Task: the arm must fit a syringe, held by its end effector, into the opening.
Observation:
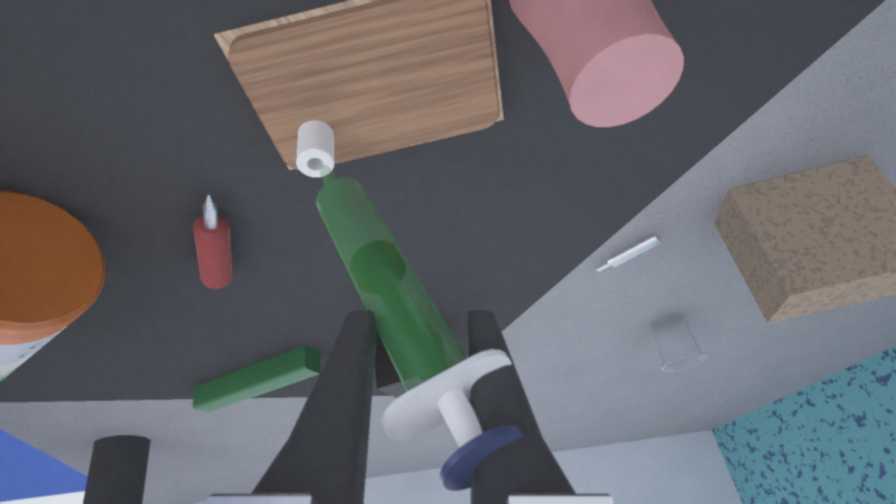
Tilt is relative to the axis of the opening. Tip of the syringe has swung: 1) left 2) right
1
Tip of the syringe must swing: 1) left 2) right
2
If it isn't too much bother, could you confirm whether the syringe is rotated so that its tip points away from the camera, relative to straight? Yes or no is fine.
Yes
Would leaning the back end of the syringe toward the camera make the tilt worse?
Yes
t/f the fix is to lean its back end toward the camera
false
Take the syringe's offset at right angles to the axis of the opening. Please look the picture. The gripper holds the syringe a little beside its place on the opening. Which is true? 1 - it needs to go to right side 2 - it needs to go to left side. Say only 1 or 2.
2
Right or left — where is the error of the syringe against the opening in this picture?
Right
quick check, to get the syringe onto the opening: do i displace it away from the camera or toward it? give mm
away from the camera, 2 mm
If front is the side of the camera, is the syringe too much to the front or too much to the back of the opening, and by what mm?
Too much to the front, 2 mm.
